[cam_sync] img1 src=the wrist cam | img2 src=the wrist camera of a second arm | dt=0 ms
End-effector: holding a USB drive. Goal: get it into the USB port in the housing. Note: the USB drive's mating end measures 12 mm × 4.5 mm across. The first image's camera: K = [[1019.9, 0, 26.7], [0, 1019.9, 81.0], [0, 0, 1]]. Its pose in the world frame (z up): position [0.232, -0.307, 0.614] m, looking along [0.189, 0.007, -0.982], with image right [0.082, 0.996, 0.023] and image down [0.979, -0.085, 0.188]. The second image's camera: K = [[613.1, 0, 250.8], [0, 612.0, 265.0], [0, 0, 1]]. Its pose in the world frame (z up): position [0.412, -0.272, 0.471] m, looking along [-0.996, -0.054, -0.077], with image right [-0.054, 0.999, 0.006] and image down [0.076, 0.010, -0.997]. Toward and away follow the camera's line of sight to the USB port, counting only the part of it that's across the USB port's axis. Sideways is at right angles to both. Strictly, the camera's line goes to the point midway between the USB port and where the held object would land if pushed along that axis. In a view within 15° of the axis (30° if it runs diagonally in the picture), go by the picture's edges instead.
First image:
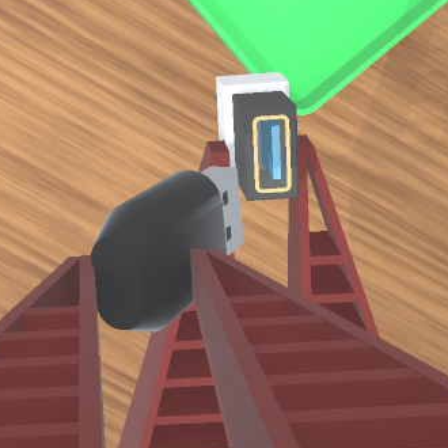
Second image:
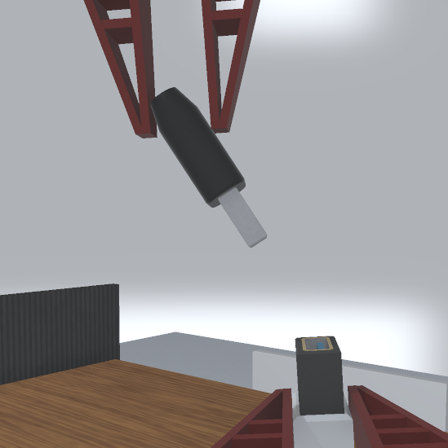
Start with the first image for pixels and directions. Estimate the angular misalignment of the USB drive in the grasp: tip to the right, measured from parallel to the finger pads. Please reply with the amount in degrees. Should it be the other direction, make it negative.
30
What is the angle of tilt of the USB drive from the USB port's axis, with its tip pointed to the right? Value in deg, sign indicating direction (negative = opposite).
25
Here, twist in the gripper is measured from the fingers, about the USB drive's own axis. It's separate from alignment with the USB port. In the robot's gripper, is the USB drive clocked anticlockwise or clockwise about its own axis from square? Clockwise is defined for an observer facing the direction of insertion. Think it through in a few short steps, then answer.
Across its tip, its midline runs from (223, 166) to (230, 242)
Square in the fingers, that would run from (224, 166) to (228, 242)
So it's rolled about 2° anticlockwise
Answer: Anticlockwise
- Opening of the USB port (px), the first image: (272, 154)
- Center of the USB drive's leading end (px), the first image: (227, 204)
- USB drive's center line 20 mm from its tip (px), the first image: (171, 244)
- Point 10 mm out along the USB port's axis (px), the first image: (283, 170)
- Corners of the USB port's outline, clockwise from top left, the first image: (256, 120), (285, 118), (287, 187), (259, 189)
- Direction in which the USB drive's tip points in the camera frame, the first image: [0.54, -0.17, 0.83]
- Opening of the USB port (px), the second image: (316, 343)
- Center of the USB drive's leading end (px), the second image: (258, 242)
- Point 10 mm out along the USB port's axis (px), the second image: (314, 297)
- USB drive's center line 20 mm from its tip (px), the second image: (207, 163)
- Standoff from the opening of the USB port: 22.7 mm
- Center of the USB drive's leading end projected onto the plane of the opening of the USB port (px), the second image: (265, 347)
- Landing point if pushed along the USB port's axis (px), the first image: (207, 164)
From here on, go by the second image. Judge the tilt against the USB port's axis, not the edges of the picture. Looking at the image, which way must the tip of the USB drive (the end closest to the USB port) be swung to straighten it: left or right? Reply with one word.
left
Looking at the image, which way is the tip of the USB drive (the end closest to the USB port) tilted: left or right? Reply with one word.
right
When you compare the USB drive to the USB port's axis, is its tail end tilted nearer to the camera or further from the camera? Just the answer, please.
Further
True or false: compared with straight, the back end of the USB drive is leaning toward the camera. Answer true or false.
false
